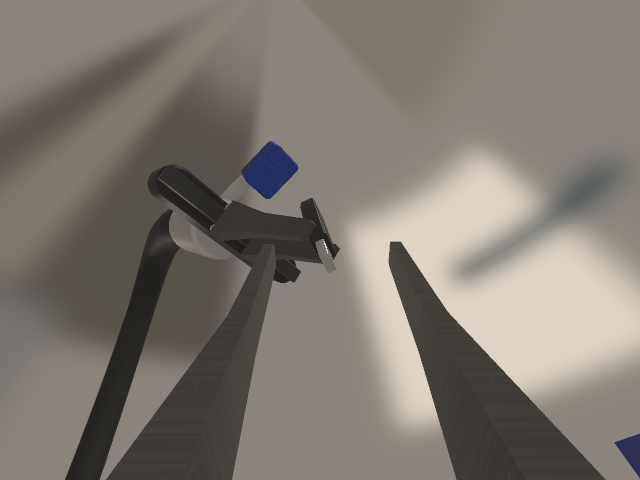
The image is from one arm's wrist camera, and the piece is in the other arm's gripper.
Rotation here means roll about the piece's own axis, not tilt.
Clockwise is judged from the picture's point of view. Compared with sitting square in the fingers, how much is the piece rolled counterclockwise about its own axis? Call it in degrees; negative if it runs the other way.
-16

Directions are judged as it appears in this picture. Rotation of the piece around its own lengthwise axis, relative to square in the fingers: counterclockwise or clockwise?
clockwise

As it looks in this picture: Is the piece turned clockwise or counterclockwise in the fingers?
clockwise

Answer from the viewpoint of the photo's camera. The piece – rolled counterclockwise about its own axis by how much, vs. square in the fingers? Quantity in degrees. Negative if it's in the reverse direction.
-16
